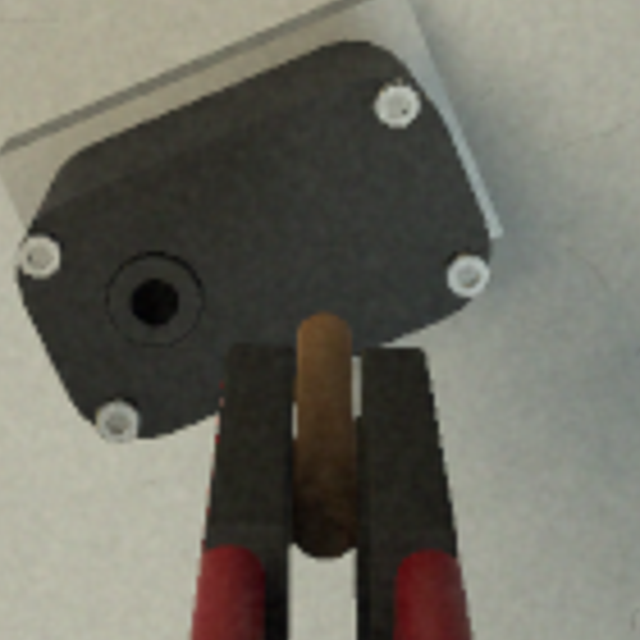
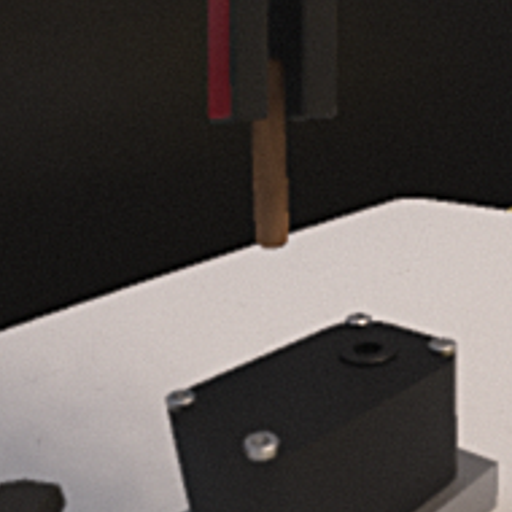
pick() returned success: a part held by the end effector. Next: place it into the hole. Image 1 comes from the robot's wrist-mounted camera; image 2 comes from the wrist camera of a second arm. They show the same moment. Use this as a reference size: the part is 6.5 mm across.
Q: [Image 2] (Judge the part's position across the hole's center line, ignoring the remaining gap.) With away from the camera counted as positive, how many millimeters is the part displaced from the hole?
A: -13.7 mm
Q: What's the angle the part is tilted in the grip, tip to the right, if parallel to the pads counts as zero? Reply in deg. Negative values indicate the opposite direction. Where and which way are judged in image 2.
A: 0
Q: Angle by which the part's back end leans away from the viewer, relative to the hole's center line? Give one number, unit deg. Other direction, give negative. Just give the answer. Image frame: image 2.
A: +8
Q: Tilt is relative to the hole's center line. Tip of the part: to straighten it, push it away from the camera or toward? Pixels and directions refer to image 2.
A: Away
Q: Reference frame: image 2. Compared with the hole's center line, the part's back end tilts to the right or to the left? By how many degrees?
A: 1° right
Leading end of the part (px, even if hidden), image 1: [324, 333]
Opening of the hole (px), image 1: [154, 302]
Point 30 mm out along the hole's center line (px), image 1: [141, 392]
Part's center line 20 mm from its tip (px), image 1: [324, 429]
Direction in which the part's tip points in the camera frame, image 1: [0.03, -0.28, 0.96]
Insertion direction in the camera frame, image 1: [-0.05, -0.15, 0.99]
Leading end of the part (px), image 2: [272, 247]
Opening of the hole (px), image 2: [367, 348]
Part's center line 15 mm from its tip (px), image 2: [269, 171]
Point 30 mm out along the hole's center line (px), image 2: [360, 222]
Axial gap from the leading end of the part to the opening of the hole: 29.6 mm
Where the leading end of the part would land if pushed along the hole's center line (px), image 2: [286, 381]
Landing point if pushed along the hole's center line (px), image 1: [309, 253]
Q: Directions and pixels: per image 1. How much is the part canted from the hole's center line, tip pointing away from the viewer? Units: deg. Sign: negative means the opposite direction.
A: -7
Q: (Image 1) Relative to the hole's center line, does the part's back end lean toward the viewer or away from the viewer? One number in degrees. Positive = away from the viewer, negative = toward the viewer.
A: +7
